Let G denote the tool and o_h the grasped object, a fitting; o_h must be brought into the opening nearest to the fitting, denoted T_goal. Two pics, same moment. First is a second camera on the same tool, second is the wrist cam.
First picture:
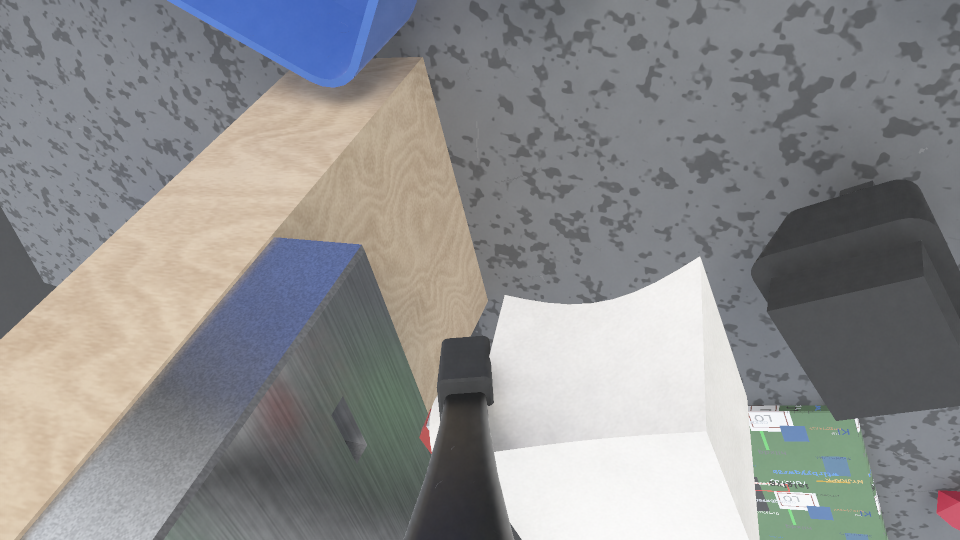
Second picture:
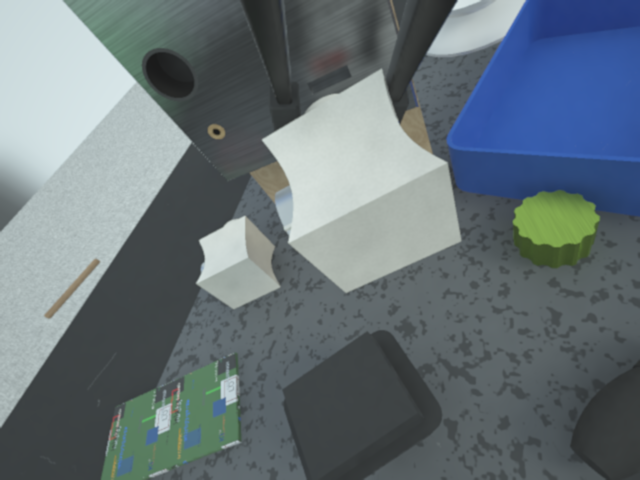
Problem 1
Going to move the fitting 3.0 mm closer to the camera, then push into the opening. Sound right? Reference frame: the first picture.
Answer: No. Tilt the fitting's tail end 15 deg down in the image and 6 deg farther from the camera, pivoting on its leading end. Then make that move, and push it straight in.
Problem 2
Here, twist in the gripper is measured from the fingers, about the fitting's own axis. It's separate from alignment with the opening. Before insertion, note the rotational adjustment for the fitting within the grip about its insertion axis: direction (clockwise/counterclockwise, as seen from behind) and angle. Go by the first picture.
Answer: Clockwise, 25°
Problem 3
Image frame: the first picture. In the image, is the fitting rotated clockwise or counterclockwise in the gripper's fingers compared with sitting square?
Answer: counterclockwise
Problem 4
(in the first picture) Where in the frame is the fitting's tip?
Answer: (428, 444)
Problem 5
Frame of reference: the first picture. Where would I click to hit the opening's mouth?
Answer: (350, 430)
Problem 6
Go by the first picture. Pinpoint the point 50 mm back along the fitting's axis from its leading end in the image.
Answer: (653, 419)
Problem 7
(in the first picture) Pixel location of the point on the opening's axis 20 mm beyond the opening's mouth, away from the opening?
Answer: (428, 446)
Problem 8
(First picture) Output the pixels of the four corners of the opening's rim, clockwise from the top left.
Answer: (342, 395), (367, 445), (356, 464), (331, 415)
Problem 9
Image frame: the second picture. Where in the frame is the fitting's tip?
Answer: (325, 110)
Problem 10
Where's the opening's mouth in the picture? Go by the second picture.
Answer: (329, 80)
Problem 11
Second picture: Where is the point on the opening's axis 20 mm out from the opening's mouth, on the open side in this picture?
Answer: (329, 106)
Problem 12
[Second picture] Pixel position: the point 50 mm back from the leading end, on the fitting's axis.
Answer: (368, 204)
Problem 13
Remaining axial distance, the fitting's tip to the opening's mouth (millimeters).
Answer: 18.5 mm
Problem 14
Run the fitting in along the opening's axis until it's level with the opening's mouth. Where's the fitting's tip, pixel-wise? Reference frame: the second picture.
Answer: (325, 86)
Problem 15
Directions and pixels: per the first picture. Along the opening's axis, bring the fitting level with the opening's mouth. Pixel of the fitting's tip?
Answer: (357, 430)
